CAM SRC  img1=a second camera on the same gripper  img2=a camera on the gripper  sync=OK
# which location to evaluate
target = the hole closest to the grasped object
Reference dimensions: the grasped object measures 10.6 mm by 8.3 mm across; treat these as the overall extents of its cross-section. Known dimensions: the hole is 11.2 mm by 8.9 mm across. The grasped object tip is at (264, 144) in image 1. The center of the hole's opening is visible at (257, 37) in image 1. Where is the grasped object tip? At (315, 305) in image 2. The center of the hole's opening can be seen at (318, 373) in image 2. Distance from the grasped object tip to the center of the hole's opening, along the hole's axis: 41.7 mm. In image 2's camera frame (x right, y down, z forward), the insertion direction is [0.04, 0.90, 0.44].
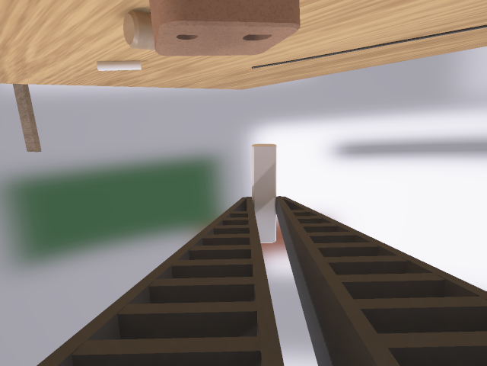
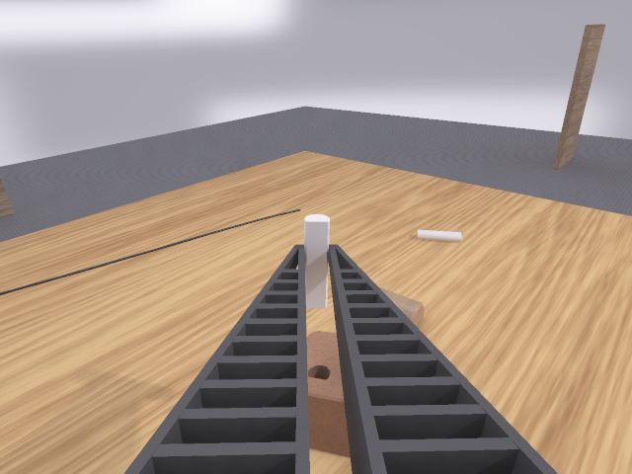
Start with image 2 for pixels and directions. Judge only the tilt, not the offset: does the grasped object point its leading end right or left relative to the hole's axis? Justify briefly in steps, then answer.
Leading end at (315, 305)
30 mm back along its center line: (316, 245)
If it were straight, that would be at (312, 247)
The difference has a component of 4.1 px right
At about 2.35 px/mm, that's 4.1 / 2.35 = 1.7 mm
Its back end leans asin(1.7 / 30) = 3° that way, so its leading end points left
=> left

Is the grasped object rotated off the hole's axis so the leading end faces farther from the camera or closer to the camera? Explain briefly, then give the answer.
If it were straight, the grasped object would be seen about 54° from end-on
It's seen about 56° from end-on
Its back end leans 56 - 54 = 2° farther from the camera, so its leading end points closer to the camera
=> closer

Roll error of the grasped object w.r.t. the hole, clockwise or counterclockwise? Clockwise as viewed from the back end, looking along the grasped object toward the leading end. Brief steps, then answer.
Across its leading end, its midline runs from (304, 305) to (327, 305)
Matched to the hole, that would run from (304, 303) to (326, 307)
So it's rolled about 18° counterclockwise
=> counterclockwise
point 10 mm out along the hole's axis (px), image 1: (259, 64)
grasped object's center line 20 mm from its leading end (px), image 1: (264, 191)
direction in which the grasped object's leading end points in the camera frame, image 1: [-0.02, -0.97, -0.23]
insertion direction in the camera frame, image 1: [-0.08, -0.98, -0.20]
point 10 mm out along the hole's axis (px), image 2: (318, 358)
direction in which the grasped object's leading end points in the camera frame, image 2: [-0.02, 0.91, 0.41]
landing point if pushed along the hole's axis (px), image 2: (318, 373)
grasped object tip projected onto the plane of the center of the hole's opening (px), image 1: (257, 37)

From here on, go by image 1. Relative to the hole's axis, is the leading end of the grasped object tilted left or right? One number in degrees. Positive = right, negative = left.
3
